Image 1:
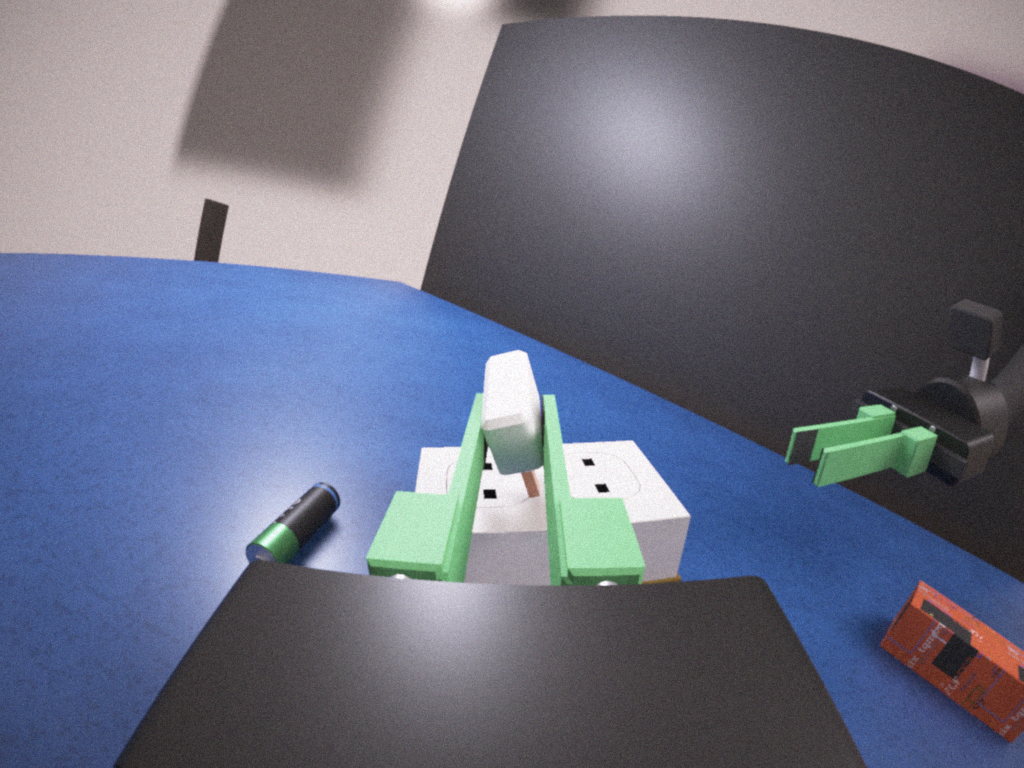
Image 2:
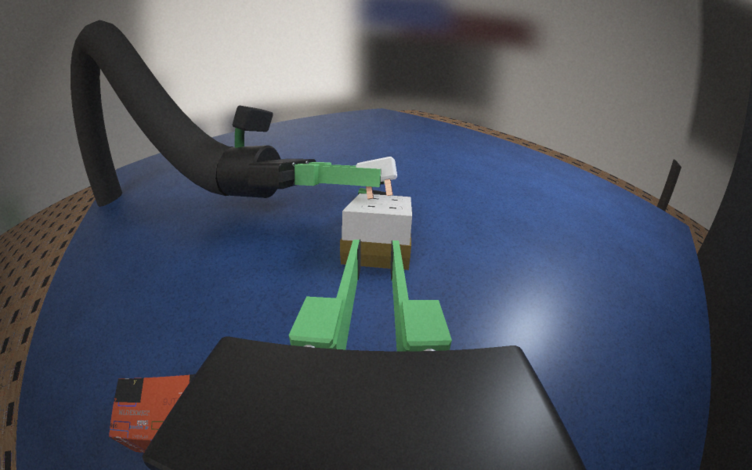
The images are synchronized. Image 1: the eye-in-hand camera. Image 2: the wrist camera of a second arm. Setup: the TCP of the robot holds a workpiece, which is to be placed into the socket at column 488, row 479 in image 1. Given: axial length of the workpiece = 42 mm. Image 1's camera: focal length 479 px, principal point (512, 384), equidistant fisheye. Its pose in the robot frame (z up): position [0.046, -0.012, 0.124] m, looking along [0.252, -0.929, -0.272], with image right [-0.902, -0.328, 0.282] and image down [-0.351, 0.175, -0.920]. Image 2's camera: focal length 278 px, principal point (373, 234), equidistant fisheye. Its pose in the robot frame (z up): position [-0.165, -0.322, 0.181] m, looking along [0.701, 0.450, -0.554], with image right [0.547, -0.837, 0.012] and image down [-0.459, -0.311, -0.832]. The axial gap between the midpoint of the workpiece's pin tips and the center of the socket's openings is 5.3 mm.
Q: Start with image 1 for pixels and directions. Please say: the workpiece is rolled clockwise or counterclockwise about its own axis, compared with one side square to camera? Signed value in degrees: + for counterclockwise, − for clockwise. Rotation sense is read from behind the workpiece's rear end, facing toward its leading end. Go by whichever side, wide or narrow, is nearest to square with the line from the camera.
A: -10
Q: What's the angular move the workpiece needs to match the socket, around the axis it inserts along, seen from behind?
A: 8 degrees counterclockwise
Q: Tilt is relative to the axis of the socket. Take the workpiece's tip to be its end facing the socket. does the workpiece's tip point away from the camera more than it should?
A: yes
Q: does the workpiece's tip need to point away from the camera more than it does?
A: no
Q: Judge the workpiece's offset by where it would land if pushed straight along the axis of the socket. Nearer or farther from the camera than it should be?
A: nearer
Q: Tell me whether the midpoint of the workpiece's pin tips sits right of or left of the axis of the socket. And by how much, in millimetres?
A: 17.5 mm right
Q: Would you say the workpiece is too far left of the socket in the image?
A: No
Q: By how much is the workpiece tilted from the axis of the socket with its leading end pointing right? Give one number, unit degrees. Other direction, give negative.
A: 16
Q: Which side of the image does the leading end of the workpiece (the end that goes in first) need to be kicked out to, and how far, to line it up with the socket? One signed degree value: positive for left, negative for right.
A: 16°
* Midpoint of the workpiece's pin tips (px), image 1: (533, 471)
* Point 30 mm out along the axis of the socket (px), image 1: (487, 408)
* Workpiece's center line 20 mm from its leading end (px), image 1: (520, 432)
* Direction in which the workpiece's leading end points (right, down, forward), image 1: [0.26, 0.81, 0.52]
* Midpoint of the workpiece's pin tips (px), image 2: (380, 197)
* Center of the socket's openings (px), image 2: (385, 199)
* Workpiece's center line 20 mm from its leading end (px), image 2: (377, 179)
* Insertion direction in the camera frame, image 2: [-0.04, 0.95, 0.31]
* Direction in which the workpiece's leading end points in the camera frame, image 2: [0.13, 0.99, -0.01]
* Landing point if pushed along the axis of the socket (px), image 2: (380, 201)
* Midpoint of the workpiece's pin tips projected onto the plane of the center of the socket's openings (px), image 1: (533, 483)
